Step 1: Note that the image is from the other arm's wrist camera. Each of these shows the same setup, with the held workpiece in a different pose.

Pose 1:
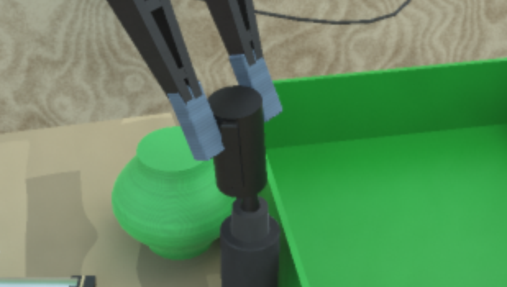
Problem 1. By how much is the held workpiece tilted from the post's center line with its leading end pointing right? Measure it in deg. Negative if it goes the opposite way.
3.9
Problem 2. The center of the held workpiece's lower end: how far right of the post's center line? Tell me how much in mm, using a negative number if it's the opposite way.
-2.9
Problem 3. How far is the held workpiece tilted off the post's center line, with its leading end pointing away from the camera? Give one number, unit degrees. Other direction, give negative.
2.5
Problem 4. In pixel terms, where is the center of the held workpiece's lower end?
(241, 181)

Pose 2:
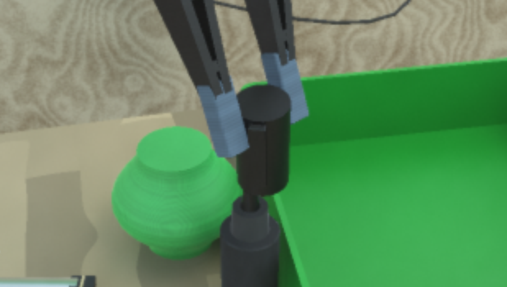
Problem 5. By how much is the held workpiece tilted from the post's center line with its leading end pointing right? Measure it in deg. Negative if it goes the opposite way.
1.3
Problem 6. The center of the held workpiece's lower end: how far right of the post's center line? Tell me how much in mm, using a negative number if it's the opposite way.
4.2
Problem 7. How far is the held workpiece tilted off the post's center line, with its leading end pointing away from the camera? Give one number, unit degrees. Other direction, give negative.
7.3
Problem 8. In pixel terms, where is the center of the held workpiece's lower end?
(262, 177)

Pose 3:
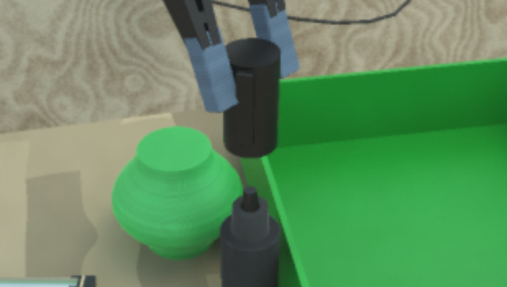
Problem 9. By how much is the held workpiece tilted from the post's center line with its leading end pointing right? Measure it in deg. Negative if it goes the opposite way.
0.0
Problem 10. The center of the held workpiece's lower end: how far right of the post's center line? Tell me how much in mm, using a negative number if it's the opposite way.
0.0
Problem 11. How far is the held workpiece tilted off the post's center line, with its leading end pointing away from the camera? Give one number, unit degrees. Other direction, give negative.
0.0
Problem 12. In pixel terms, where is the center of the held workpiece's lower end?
(250, 142)

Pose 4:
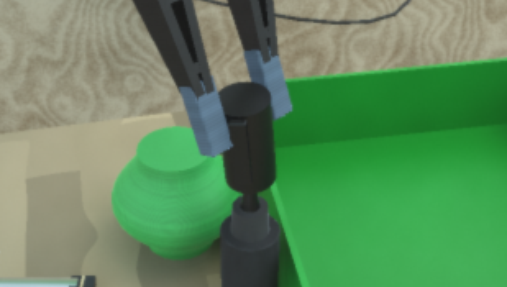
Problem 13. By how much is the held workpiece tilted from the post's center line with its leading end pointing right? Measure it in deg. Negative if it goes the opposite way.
4.7
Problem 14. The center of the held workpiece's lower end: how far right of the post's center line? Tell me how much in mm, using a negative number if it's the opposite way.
0.2
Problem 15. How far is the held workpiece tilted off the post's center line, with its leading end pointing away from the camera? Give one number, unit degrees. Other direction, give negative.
4.9
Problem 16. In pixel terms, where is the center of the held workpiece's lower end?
(250, 176)

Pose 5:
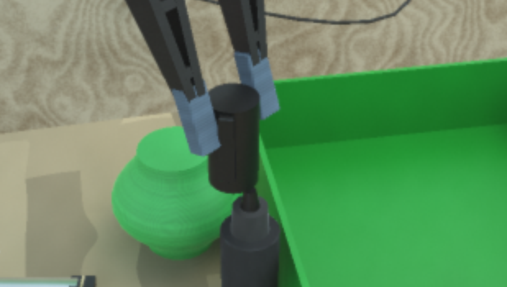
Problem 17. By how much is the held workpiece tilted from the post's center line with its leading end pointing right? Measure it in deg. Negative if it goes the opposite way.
0.0
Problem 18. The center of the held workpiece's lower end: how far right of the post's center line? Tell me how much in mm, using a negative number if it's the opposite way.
-5.8
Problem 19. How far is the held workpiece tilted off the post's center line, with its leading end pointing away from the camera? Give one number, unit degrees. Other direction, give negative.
0.0
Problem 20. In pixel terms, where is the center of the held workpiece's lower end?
(233, 178)

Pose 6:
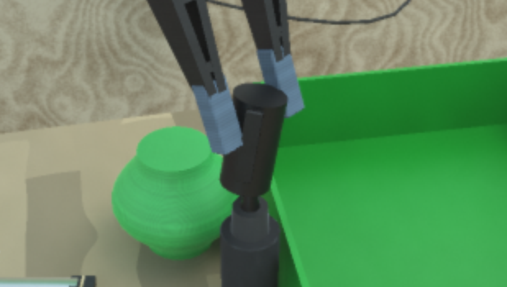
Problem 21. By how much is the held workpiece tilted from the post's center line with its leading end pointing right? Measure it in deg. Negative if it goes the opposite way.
-8.5
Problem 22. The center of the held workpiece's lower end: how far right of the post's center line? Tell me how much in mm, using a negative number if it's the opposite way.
-1.9
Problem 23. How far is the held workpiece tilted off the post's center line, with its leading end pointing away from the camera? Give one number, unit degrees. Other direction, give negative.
-7.5
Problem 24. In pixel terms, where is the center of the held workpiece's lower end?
(244, 183)

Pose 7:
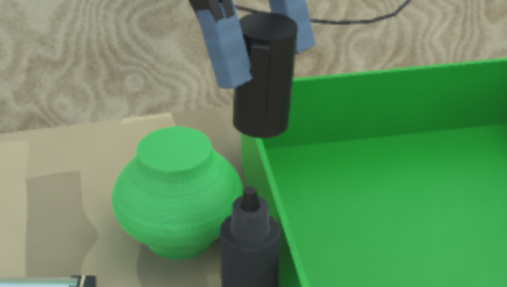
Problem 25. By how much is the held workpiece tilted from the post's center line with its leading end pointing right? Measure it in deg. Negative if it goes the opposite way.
-2.4
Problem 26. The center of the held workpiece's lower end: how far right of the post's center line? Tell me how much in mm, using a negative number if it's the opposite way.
3.1
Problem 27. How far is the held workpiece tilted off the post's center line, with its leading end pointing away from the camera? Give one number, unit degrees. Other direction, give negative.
-1.3
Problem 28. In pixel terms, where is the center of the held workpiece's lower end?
(260, 122)

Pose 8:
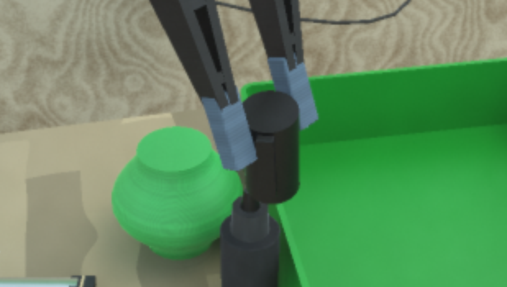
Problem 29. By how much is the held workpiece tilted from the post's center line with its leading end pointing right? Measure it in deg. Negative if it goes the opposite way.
3.3
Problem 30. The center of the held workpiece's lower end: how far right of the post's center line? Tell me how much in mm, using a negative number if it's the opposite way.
7.5
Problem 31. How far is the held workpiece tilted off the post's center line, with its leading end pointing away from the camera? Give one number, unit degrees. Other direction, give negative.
10.8
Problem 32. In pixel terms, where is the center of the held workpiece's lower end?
(272, 183)
